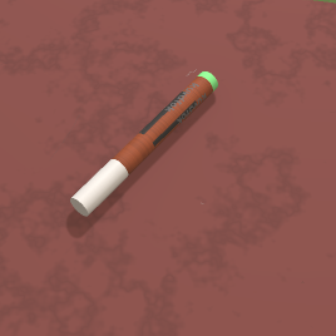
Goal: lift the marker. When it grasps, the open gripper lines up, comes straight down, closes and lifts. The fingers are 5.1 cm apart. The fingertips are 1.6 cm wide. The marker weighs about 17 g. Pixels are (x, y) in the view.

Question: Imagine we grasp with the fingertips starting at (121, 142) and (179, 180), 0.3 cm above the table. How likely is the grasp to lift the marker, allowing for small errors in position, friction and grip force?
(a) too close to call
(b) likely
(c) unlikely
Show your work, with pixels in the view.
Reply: Way in: clear.
The fingers overlap it by 1.3 cm from their tips.
Width at the pads: 1.7 cm
Once gripped, the pads press on it head-on.
Weight: about 17 g
Center of mass: (147, 140), 0.9 cm horizontally from the middle of where it's gripped
The pads can hold that.
Answer: b
